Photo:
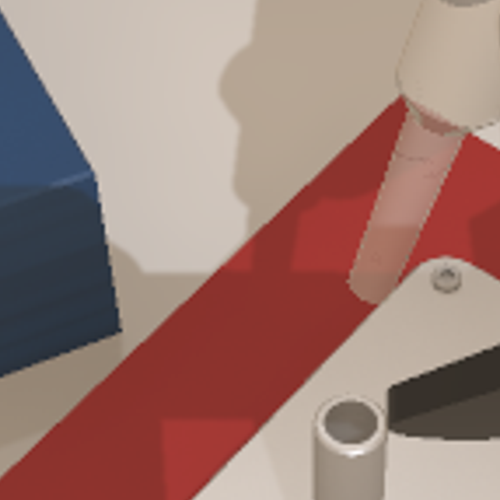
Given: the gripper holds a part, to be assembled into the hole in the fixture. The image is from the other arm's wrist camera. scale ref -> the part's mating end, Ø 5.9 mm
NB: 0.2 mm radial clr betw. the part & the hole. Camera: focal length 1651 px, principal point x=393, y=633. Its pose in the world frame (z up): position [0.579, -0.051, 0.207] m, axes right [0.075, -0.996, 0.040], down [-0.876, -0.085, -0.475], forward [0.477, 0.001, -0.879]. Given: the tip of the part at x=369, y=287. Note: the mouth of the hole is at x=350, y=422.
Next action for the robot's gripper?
Tilt the part's top 16° left and 10° closer to the camera, pivoting on its tip. Move the part 1.5 mm left and 2.6 mm closer to the camera. Then guide it straight in.

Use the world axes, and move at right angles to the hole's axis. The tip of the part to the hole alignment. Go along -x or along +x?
-x

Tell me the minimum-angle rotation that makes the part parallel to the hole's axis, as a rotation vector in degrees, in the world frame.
[-15, -11, 0]

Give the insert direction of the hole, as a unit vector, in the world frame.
[0.00, 0.00, -1.00]
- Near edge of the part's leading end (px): x=370, y=302
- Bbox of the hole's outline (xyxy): [323, 400, 377, 444]
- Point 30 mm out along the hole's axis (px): x=355, y=246
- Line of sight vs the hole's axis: 36°
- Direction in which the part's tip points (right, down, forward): [-0.31, 0.59, 0.74]
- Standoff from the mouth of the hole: 20.7 mm
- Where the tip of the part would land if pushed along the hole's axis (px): x=364, y=404
